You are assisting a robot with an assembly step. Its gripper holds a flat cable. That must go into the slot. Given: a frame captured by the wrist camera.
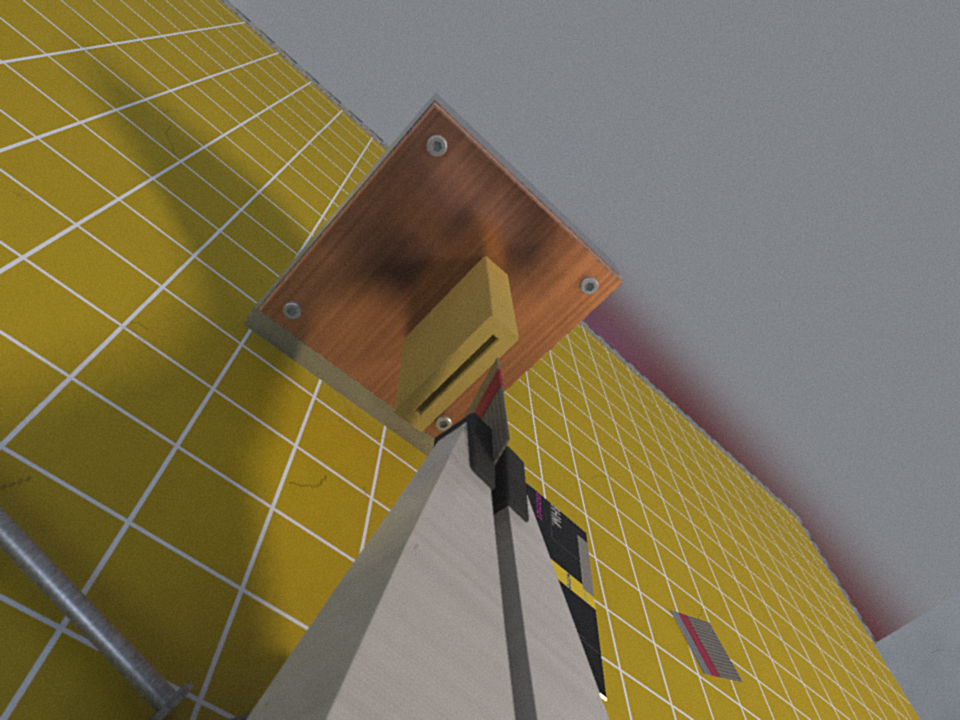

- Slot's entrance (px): (454, 376)
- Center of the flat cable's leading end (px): (472, 404)
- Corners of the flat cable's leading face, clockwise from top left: (495, 359), (498, 360), (450, 446), (447, 445)
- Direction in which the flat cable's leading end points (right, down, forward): [-0.04, -0.47, 0.88]
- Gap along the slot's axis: 5 mm
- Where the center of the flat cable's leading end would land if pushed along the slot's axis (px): (471, 389)
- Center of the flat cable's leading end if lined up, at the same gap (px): (454, 390)
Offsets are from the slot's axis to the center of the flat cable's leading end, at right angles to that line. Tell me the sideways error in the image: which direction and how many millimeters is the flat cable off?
Right, 3 mm
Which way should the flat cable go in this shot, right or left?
It should go left.
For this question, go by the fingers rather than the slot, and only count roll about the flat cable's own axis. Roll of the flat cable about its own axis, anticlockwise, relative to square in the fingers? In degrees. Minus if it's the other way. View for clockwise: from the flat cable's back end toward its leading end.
24.6
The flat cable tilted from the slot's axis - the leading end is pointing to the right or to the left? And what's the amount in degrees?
Left, 0.5°
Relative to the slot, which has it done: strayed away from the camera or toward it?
away
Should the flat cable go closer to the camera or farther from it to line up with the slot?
Closer
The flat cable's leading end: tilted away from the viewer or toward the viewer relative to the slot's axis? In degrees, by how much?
Away, 1.0°
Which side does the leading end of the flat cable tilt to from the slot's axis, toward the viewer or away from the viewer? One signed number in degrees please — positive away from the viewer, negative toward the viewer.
1.0
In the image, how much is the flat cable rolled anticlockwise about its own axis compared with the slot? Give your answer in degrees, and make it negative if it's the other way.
16.7
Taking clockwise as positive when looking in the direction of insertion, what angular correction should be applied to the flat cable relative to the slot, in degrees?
16.7°
